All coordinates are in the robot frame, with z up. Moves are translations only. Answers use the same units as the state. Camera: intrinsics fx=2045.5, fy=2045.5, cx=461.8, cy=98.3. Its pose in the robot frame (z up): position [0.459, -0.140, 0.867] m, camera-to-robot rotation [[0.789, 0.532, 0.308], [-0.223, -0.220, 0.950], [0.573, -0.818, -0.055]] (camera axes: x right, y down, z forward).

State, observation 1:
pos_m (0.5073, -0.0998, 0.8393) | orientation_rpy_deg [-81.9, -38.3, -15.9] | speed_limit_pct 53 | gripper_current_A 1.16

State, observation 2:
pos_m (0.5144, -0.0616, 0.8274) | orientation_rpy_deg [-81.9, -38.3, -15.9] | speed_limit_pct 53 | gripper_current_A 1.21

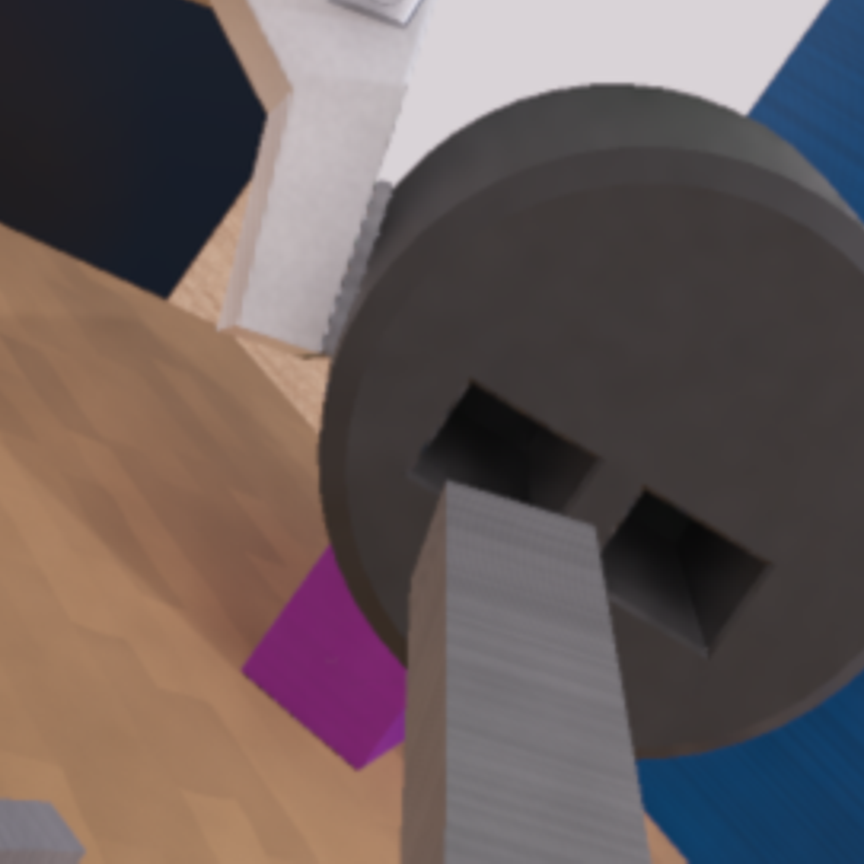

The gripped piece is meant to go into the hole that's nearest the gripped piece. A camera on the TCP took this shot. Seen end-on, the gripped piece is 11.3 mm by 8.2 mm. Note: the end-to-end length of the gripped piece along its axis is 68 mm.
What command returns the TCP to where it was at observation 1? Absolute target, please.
(0.5073, -0.0998, 0.8393)
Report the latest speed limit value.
53%
